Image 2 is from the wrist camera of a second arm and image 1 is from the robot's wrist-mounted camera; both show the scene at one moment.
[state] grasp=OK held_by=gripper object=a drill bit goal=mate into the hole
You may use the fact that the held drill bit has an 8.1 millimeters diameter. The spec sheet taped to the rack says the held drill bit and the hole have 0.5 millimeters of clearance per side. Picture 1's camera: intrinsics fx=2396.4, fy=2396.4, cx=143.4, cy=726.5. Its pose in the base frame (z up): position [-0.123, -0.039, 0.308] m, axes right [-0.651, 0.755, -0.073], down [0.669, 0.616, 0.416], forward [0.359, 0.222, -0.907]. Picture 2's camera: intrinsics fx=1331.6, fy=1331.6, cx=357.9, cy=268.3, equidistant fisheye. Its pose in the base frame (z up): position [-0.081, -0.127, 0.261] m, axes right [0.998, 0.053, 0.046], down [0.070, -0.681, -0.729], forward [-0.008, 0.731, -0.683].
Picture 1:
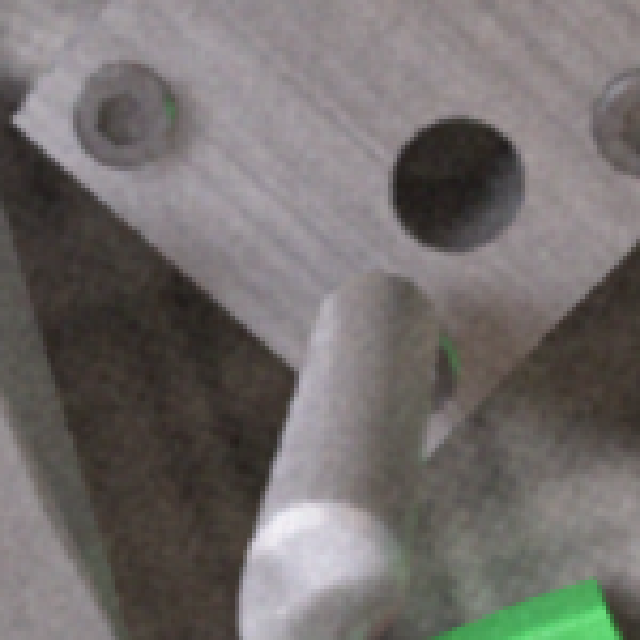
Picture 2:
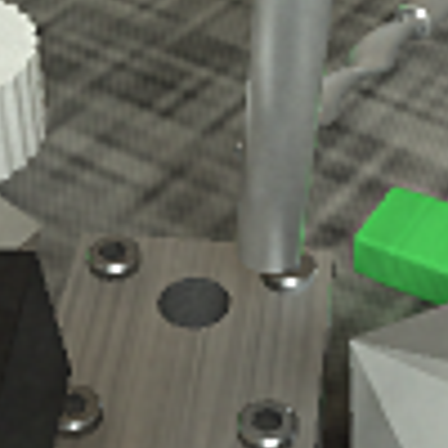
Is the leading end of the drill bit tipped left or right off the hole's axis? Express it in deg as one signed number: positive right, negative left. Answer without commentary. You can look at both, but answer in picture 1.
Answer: +4.4
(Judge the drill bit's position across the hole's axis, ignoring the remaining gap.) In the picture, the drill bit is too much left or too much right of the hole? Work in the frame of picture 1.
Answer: Too much left
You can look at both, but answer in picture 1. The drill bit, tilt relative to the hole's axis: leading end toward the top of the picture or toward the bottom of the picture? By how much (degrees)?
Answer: 1.7° up
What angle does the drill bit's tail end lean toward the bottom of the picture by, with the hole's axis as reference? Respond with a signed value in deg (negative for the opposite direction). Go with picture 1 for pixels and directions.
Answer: +1.7
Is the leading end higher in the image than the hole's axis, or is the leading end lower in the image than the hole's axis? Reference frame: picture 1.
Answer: Lower
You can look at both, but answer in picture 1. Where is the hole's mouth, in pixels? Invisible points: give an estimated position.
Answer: [457, 186]
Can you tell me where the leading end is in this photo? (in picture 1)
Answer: [378, 328]
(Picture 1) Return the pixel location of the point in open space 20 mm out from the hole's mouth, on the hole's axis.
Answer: [472, 256]
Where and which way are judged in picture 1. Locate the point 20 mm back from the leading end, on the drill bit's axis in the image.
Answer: [358, 427]
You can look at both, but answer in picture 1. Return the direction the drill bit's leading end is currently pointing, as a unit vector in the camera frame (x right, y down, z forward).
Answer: [0.15, -0.44, 0.89]
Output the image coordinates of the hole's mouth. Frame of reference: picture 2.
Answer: [194, 302]
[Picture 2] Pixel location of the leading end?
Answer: [268, 254]
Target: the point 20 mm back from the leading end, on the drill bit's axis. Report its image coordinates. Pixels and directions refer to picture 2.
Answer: [280, 127]
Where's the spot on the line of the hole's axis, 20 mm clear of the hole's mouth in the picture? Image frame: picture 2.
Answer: [187, 178]
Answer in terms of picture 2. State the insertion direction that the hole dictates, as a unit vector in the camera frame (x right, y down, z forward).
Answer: [-0.05, 0.73, 0.68]
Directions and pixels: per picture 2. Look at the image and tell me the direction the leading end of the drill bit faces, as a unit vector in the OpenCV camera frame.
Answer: [-0.12, 0.70, 0.71]
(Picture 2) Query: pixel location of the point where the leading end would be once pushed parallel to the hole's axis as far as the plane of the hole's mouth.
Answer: [268, 301]
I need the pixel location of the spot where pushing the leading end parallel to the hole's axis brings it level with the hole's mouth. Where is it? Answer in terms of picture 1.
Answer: [377, 297]
